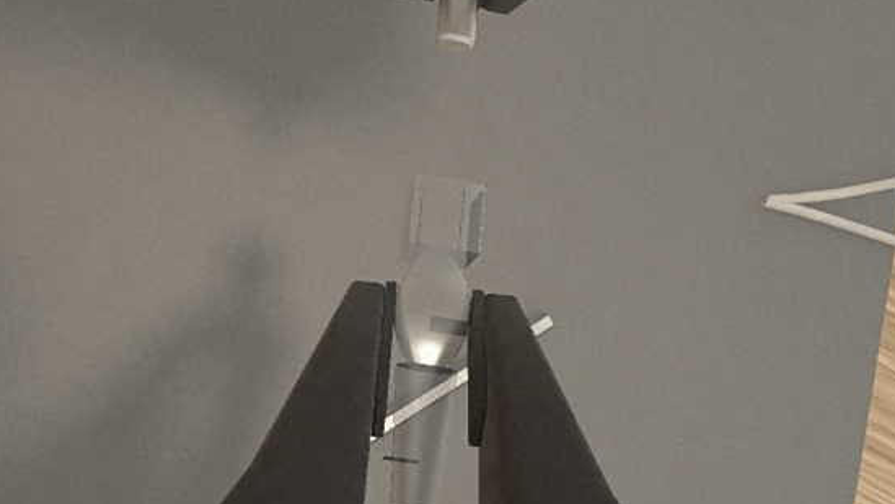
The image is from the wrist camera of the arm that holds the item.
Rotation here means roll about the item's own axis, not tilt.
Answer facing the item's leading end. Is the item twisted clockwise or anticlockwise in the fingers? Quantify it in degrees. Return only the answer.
10° anticlockwise

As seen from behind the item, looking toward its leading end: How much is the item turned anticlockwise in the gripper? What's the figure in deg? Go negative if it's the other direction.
-10

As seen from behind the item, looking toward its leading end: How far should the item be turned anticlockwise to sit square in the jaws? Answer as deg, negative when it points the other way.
10

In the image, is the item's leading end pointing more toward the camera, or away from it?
away
